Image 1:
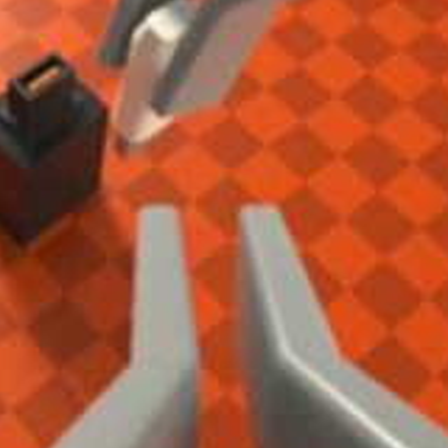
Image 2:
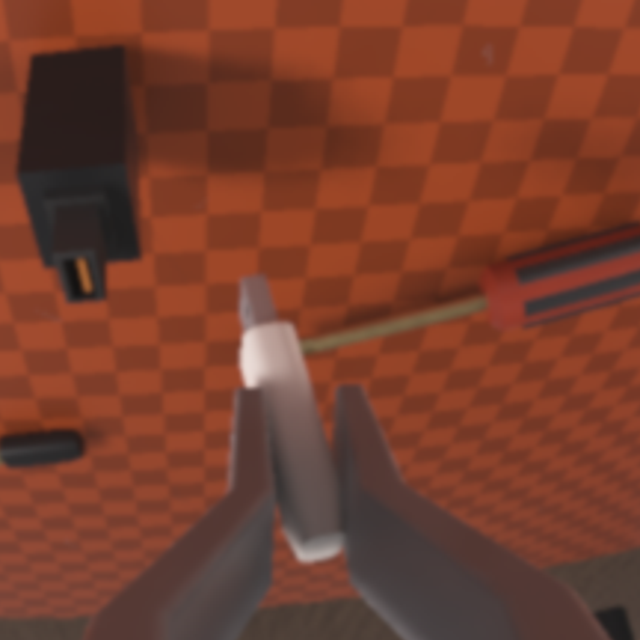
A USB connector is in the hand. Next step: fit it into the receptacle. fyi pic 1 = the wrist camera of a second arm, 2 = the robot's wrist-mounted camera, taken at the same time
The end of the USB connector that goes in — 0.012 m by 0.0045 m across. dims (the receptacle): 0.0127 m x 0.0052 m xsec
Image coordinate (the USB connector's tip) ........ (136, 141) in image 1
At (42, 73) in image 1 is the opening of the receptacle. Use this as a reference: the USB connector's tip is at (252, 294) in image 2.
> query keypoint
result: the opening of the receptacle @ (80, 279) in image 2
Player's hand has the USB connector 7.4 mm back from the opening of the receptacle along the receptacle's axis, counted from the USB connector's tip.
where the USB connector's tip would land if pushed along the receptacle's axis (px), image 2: (247, 264)
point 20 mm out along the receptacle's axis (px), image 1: (44, 23)
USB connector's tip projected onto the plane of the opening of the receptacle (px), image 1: (134, 158)

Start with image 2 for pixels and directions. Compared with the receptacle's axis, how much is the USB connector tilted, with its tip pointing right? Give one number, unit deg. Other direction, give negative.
-6

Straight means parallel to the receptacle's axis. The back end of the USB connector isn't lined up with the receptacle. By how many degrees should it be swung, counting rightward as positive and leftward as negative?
-6°

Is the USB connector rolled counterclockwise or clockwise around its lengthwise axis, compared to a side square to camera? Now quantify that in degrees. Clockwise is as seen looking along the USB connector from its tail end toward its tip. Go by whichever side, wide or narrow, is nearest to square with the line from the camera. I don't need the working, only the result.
clockwise, 11 deg
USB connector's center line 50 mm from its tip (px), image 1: (174, 23)

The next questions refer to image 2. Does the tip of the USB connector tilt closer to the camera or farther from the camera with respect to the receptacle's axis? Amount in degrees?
closer, 1 deg
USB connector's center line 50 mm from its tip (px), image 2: (319, 536)
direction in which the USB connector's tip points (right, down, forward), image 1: [-0.12, 0.61, 0.79]
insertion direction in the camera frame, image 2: [-0.08, -0.71, 0.70]

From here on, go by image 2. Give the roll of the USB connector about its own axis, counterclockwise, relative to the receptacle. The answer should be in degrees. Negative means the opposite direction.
-3
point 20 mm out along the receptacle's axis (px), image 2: (78, 364)
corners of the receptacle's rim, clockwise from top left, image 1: (16, 80), (53, 54), (67, 67), (29, 93)
